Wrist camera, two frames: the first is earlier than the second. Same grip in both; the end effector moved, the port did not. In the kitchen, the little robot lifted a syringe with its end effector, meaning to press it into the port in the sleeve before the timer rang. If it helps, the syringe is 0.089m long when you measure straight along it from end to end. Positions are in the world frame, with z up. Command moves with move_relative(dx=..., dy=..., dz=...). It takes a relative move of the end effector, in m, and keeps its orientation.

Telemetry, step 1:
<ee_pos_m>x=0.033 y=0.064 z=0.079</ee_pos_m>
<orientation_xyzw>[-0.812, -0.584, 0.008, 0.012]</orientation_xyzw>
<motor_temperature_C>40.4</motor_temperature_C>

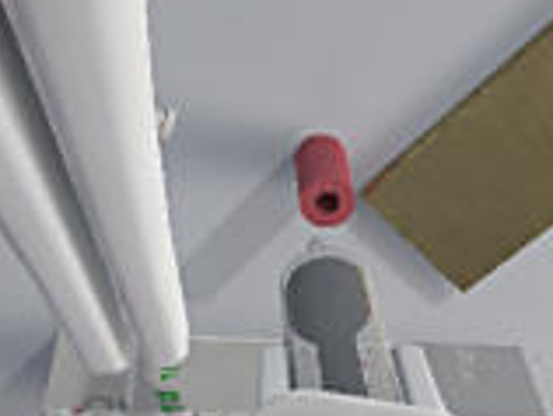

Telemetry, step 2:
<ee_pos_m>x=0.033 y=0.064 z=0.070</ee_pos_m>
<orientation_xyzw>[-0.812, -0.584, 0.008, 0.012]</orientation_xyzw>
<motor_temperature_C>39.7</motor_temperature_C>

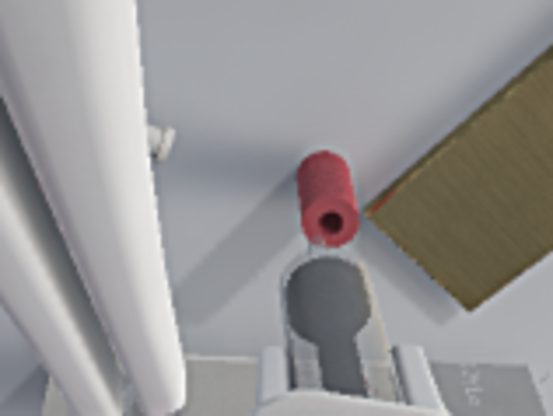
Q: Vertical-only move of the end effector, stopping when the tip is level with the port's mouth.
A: move_relative(dx=0.000, dy=0.000, dz=-0.004)

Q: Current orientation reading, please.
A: [-0.812, -0.584, 0.008, 0.012]
